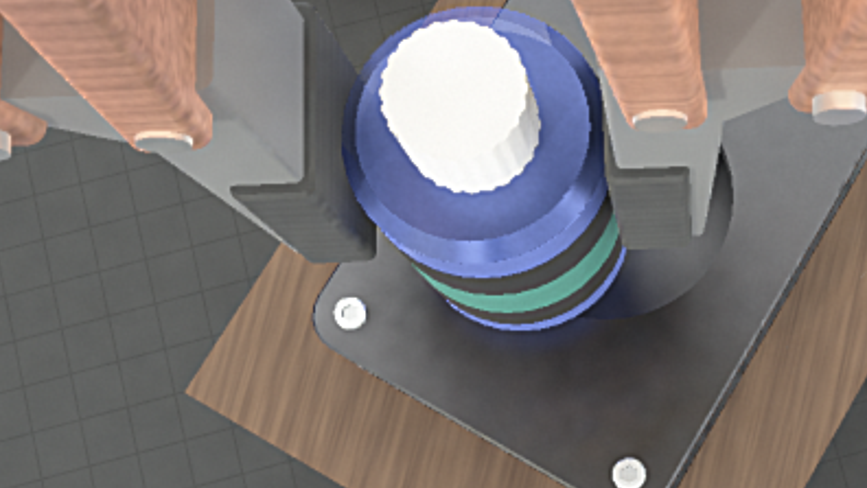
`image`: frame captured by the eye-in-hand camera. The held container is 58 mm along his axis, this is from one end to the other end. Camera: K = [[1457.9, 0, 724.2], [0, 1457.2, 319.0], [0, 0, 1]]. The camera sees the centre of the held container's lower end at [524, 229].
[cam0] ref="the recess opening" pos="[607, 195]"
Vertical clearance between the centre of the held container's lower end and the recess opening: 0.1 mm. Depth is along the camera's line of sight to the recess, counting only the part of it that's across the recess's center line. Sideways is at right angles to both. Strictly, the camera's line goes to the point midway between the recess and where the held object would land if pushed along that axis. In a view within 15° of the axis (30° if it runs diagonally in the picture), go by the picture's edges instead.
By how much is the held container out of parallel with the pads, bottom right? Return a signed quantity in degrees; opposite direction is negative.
0
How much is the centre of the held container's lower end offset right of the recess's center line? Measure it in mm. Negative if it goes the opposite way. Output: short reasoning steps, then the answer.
Bottom at [524, 229], recess at [607, 195]
Gap along the axis ≈ 0.1 mm
Pushed straight in, it lands at [524, 229]
Its miss has a component of 89.1 px left
Scale that way ≈ 7.26 px/mm
Offset = 89.1 / 7.26 = 12.3 mm
So: -12.3
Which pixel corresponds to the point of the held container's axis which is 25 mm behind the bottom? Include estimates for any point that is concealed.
[499, 180]
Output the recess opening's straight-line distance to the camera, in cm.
20.3 cm
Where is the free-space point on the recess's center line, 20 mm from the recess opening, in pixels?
[596, 153]
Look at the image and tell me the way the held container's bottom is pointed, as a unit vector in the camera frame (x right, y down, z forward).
[-0.01, 0.18, 0.98]
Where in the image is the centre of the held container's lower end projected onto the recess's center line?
[606, 194]
